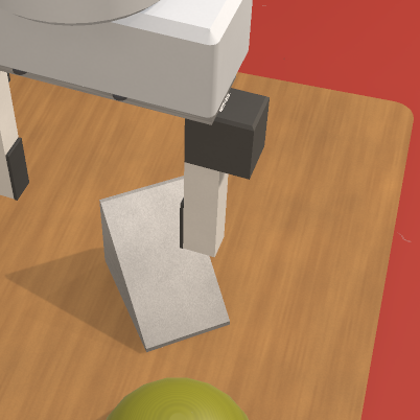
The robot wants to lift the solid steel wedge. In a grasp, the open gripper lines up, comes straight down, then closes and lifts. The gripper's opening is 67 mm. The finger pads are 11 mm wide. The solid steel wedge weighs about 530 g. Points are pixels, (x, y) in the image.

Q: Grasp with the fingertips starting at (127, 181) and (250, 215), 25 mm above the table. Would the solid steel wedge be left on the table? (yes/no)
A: yes
